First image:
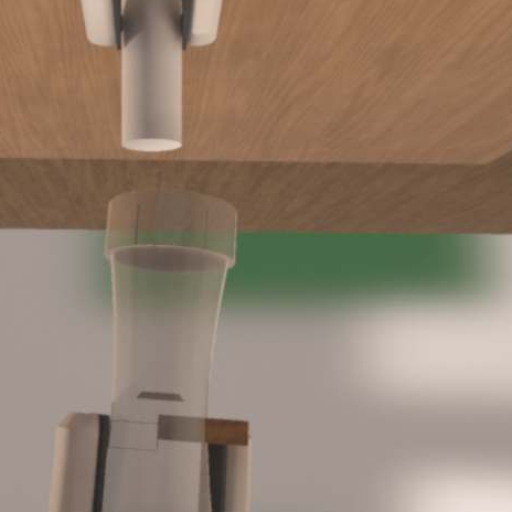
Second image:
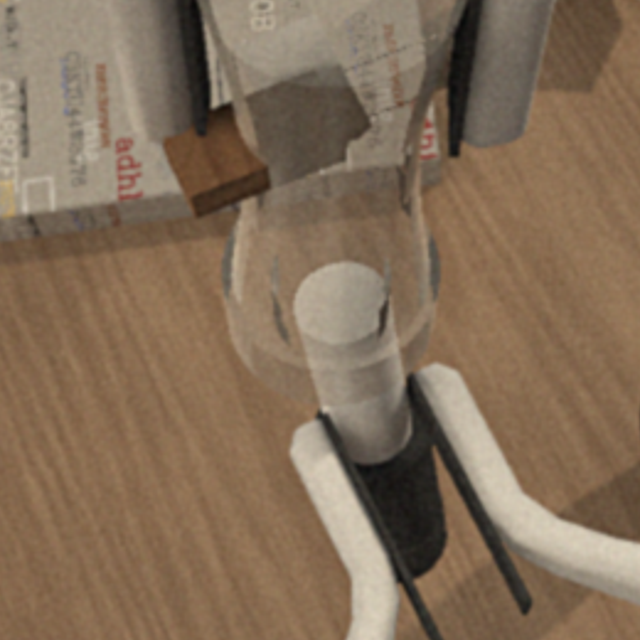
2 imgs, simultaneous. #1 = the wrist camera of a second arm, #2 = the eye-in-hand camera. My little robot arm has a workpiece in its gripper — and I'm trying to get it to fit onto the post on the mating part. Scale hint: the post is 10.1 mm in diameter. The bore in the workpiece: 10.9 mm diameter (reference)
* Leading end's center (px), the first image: (172, 208)
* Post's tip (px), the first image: (151, 145)
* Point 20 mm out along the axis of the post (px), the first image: (151, 264)
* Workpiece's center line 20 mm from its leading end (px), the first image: (164, 338)
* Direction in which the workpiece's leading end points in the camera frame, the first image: [0.07, -0.97, 0.24]
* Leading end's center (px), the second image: (330, 311)
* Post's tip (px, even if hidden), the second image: (341, 302)
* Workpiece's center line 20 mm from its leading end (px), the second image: (331, 202)
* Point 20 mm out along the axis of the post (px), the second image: (313, 181)
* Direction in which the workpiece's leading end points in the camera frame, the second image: [0.00, 0.29, 0.96]
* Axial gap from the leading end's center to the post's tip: 11.6 mm
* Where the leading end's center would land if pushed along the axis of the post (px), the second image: (346, 374)
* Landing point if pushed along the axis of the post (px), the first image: (172, 134)
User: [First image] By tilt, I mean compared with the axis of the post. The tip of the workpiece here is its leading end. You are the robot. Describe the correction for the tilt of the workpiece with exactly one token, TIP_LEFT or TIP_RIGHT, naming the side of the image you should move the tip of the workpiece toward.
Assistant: TIP_LEFT
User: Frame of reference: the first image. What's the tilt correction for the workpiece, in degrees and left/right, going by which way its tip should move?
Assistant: 4° left
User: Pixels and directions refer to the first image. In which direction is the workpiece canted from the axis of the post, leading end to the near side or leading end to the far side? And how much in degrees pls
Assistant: 10° to the far side
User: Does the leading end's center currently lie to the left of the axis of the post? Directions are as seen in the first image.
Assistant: No
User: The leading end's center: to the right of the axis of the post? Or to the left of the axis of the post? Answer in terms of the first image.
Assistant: Right
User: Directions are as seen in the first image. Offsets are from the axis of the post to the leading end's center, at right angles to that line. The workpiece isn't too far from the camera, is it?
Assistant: No, it isn't.
